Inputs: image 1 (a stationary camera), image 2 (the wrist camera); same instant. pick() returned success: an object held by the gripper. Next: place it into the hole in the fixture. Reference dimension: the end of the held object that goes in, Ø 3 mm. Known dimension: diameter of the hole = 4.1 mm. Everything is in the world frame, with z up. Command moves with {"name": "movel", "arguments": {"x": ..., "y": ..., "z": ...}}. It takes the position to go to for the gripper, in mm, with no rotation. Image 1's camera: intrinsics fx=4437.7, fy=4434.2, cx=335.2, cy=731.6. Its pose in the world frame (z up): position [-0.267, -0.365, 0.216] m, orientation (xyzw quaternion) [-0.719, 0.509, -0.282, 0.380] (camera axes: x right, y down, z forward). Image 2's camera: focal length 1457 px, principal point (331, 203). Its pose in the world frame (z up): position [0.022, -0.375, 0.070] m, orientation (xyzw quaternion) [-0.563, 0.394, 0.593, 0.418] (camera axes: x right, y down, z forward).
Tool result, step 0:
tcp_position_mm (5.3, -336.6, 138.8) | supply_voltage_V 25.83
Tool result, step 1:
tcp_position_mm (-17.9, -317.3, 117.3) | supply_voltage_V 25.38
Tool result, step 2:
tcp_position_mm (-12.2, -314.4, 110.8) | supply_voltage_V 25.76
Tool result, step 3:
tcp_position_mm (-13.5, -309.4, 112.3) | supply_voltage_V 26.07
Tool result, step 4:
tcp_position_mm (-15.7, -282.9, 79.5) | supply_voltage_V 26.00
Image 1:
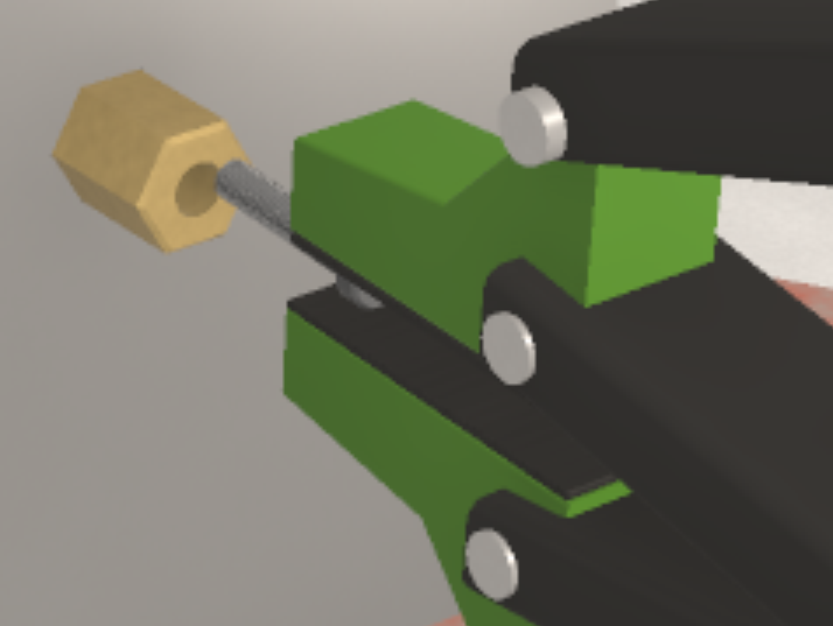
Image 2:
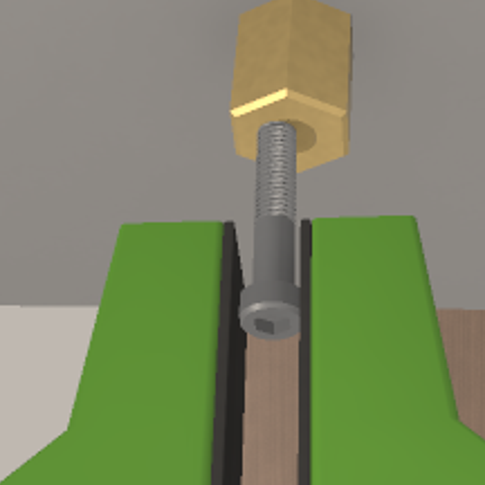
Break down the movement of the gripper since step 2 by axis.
(-3.5, 31.5, -31.3)
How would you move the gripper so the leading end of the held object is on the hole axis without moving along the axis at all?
{"name": "movel", "arguments": {"x": -17.2, "y": -281.9, "z": 78.7}}
